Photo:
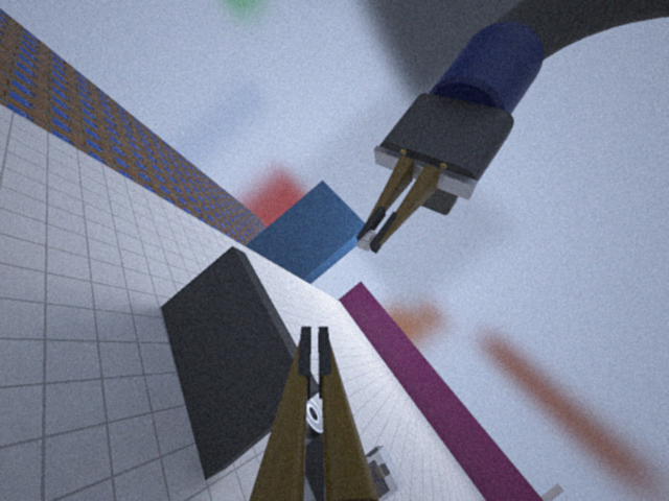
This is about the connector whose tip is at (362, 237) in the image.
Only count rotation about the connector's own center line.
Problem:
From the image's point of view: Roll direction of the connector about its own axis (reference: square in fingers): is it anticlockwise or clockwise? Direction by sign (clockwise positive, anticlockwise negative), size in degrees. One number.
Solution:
+17
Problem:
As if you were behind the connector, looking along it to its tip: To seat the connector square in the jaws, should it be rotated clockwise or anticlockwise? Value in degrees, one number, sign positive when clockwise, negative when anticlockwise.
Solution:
+17
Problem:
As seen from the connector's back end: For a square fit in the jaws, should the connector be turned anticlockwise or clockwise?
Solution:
clockwise
